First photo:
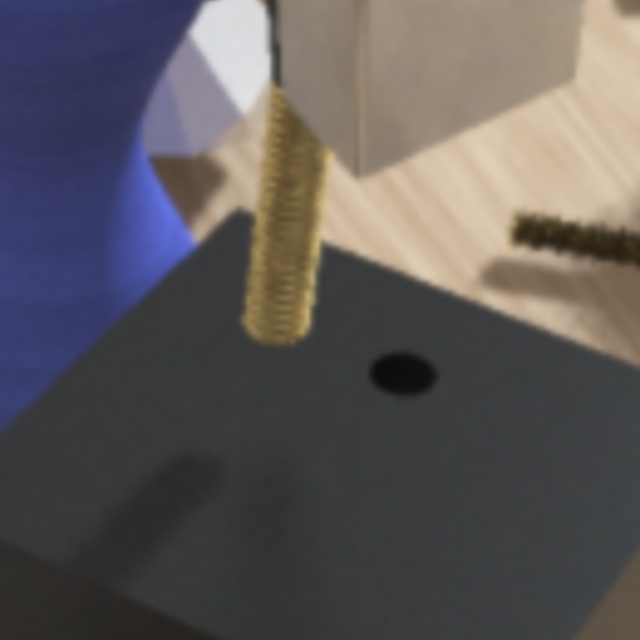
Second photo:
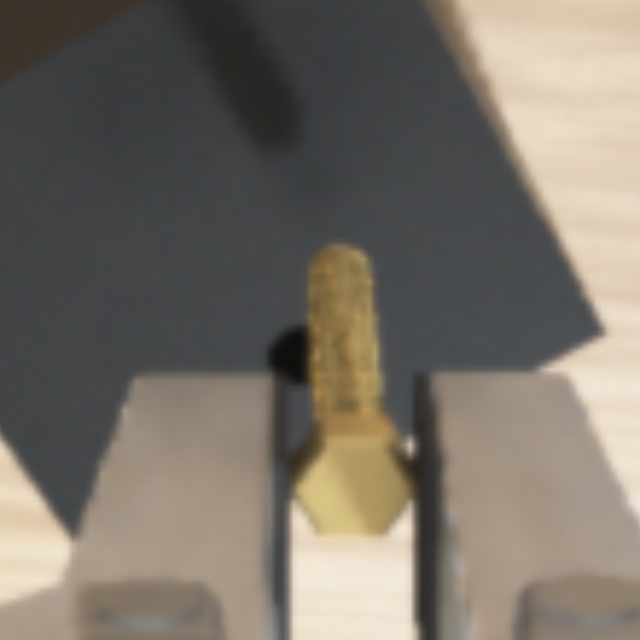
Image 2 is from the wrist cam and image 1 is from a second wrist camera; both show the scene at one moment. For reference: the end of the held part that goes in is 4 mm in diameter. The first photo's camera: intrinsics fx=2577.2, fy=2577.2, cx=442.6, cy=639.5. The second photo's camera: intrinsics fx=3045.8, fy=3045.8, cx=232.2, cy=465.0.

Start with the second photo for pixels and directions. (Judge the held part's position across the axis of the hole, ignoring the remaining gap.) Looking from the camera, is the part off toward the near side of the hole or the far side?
Near side
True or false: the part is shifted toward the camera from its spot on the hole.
True
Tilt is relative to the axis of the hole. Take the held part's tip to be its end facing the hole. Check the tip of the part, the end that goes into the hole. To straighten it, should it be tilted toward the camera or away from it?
Toward the camera
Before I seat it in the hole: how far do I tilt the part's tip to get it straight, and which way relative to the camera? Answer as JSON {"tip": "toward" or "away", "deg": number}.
{"tip": "toward", "deg": 2}
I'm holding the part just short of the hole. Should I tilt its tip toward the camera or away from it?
Toward the camera.
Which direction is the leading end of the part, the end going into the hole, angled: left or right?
right
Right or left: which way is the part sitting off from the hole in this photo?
right
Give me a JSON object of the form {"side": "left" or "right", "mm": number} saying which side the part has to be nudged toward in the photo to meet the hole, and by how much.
{"side": "left", "mm": 4}
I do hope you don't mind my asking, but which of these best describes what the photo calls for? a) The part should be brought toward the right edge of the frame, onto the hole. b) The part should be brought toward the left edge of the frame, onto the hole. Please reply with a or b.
b
